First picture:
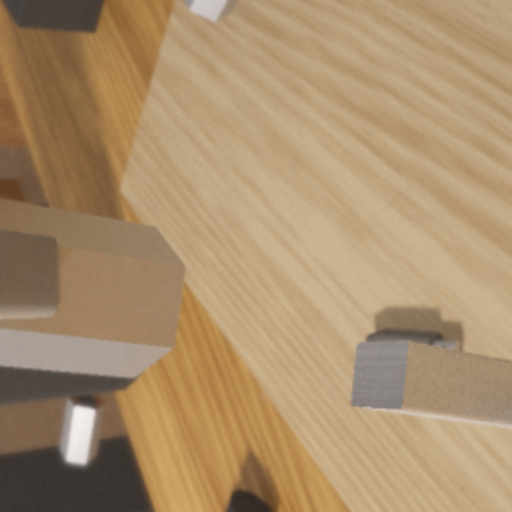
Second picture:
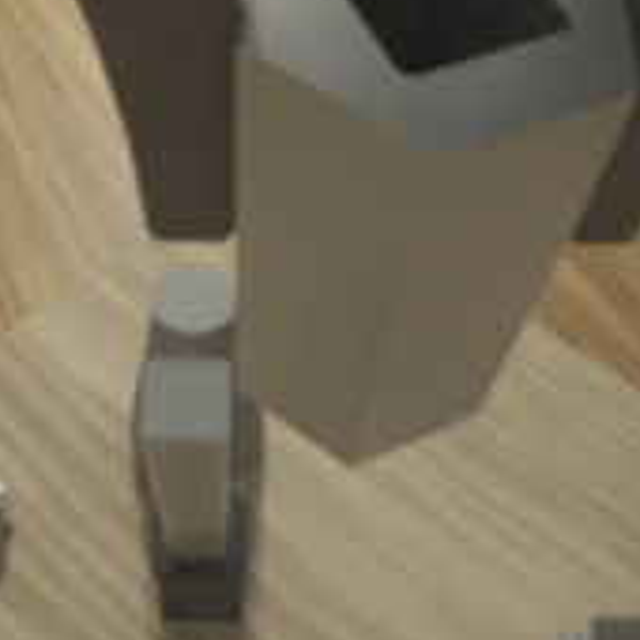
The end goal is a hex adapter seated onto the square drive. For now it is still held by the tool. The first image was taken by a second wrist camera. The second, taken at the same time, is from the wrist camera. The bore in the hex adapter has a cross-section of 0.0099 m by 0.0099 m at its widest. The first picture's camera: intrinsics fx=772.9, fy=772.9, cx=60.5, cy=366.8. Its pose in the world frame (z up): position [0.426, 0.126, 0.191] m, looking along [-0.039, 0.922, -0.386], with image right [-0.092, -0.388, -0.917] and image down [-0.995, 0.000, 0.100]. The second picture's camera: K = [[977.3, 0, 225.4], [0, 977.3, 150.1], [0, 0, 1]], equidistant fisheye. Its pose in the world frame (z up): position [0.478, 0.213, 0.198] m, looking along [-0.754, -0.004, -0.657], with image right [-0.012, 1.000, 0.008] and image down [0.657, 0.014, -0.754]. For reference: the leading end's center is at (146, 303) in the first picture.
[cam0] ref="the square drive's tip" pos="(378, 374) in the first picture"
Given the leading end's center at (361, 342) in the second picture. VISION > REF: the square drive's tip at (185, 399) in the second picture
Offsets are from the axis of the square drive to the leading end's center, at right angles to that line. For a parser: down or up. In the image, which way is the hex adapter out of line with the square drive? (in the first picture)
up
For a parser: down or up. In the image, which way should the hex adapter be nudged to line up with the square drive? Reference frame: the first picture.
down
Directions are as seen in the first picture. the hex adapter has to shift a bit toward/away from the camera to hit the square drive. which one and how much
toward, 16.0 mm
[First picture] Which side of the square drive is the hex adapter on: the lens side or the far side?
the far side
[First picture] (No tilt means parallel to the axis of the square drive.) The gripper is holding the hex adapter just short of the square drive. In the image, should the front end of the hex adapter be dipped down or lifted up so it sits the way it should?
down
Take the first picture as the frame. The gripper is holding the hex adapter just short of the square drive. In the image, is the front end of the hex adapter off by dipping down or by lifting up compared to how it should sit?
up
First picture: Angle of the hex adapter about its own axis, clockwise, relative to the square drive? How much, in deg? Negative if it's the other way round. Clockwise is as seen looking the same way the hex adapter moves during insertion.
-22.4
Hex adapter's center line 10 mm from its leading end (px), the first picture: (84, 294)
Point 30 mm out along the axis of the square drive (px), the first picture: (197, 345)
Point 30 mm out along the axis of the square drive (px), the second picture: (174, 266)
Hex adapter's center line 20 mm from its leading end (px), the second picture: (396, 198)
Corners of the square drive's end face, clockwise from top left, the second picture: (144, 358), (229, 360), (228, 440), (140, 438)
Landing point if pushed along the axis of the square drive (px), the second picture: (326, 456)
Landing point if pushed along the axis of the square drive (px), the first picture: (309, 332)
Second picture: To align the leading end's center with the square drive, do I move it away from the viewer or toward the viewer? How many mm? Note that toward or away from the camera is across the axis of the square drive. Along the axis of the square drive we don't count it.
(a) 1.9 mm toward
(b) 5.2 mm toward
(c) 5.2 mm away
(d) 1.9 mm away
c
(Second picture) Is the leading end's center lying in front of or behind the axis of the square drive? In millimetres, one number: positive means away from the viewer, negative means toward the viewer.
-5.2
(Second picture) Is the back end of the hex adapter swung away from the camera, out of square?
Yes
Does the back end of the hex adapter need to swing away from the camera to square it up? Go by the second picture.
No
